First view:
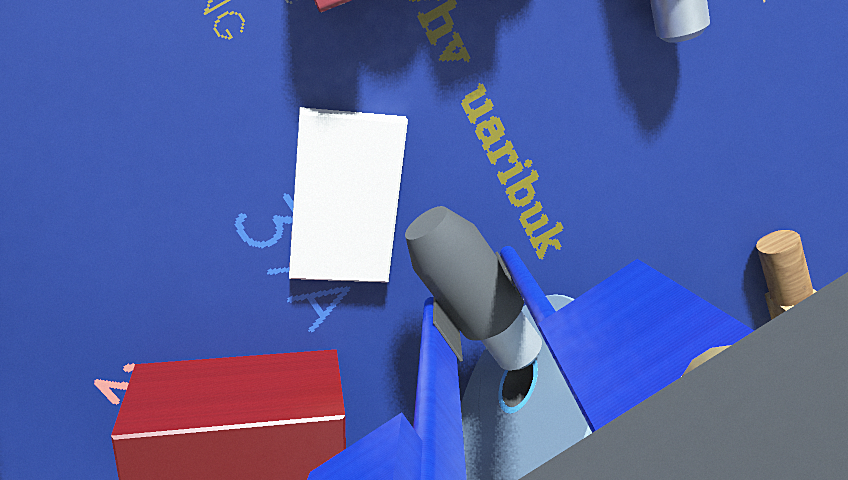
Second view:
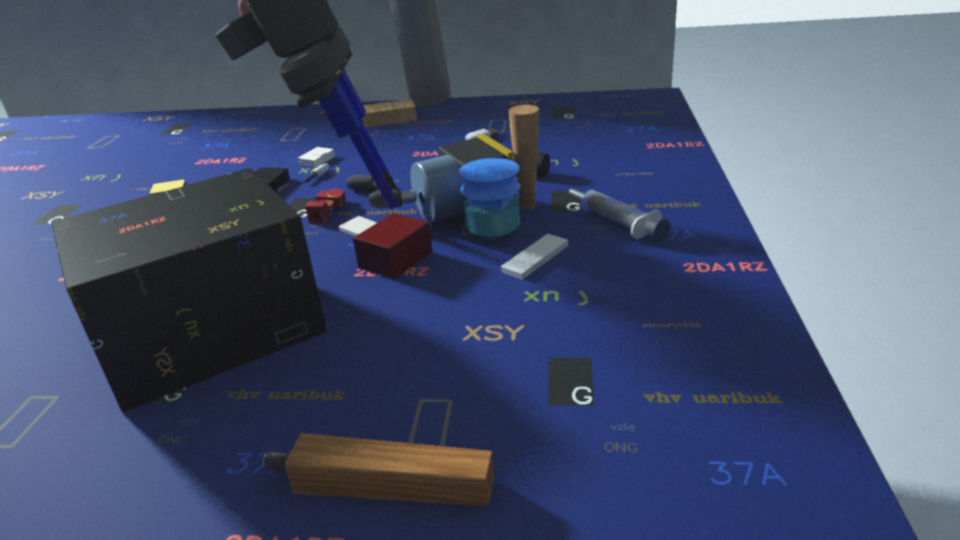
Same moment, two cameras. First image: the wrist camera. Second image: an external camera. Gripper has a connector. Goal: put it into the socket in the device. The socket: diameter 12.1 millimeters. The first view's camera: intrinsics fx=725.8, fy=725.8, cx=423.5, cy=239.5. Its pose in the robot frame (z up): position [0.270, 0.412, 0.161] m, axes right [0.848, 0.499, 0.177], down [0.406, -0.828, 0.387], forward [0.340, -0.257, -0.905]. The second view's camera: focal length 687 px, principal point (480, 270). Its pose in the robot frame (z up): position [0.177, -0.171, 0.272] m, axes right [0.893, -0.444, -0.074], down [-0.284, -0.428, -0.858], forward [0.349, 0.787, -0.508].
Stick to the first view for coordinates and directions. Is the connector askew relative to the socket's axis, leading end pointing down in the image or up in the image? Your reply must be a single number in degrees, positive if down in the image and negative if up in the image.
24
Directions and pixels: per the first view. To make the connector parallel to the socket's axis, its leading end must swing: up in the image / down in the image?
Up
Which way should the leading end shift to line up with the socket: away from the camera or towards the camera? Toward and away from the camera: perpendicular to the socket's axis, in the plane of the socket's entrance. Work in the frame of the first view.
Away
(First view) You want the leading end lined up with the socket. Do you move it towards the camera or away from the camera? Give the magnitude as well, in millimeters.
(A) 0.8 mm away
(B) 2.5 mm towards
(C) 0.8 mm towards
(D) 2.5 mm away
D
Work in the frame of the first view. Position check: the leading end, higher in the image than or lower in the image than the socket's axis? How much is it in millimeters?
Higher, 6.0 mm
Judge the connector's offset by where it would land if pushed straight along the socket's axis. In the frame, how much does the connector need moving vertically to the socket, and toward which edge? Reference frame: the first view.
6.0 mm, toward the bottom edge
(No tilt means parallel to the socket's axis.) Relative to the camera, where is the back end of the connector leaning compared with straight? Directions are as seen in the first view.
Toward the camera
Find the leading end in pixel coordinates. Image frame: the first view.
(523, 356)
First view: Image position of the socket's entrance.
(517, 382)
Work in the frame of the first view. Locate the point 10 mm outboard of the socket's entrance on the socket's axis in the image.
(482, 367)
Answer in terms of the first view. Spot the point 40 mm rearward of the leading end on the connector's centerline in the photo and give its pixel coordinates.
(428, 226)
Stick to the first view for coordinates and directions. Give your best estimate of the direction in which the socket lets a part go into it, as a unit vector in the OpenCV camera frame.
[0.85, 0.41, 0.34]
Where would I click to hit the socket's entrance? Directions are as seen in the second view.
(421, 197)
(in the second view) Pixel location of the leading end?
(416, 196)
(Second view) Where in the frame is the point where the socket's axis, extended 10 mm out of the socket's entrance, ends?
(411, 200)
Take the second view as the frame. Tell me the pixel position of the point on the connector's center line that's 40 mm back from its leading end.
(371, 200)
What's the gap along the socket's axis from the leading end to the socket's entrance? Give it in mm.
2.6 mm
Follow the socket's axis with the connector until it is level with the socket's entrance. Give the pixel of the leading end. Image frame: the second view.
(419, 195)
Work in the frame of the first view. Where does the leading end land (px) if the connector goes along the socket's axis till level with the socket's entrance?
(532, 360)
